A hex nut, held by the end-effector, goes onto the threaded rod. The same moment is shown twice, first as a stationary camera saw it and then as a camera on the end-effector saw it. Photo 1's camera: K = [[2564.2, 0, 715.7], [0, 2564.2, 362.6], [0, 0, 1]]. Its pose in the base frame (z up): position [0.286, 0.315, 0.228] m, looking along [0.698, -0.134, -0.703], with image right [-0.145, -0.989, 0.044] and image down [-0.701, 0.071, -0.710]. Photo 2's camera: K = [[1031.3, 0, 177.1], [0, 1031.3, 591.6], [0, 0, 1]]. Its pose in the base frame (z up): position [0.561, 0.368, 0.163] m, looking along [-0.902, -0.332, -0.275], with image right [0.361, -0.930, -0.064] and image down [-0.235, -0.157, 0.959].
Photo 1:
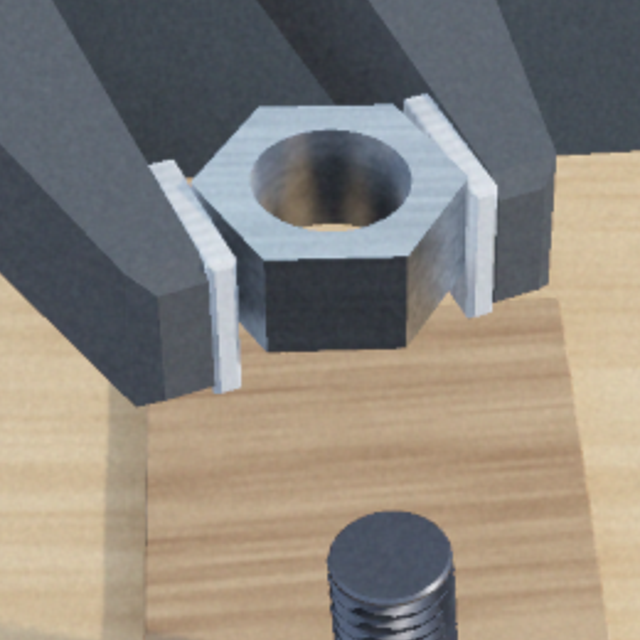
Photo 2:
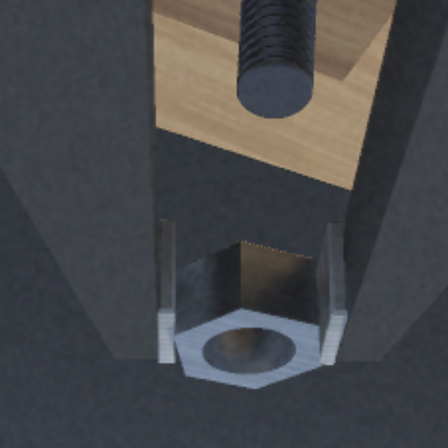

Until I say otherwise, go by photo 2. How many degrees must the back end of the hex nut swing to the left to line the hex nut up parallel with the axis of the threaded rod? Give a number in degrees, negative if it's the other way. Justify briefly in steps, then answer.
Leading end at [248, 286]
10 mm back along its center line: [248, 350]
If it were straight, that would be at [244, 350]
The difference has a component of 4.0 px to the right
At about 7.28 px/mm, that's 4.0 / 7.28 = 0.5 mm
Its back end leans asin(0.5 / 10) = 3° that way, so its leading end points to the left
So: 3
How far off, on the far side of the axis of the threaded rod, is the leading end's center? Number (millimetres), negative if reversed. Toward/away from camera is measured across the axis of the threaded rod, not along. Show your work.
Photo 2: leading end at [248, 286], threaded rod at [274, 93]
Photo 1: leading end at [332, 274], threaded rod at [390, 554]
Let g be the gap along the axis, d the offset away from photo 2's camera, and s the offset to the right in photo 2
s ≈ -2.5 mm
In photo 2 it looks 24.4 mm out along the axis: 0.74 g + 0.67 d + 0.01 s = 24.4
In photo 1 it looks 23.6 mm out along the axis: 0.66 g - 0.69 d + 0.31 s = 23.6
Solving: g = 34.8 mm, d = -2.0 mm
So: -2.0
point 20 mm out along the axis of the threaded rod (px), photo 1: [379, 403]
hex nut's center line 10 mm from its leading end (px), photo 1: [331, 181]
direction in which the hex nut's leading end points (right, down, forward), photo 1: [-0.09, 0.73, 0.68]
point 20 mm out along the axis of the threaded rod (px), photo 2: [269, 206]
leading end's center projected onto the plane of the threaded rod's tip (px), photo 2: [258, 82]
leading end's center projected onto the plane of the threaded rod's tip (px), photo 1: [355, 549]
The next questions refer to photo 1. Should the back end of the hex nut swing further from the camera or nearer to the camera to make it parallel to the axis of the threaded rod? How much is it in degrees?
nearer, 1 degree
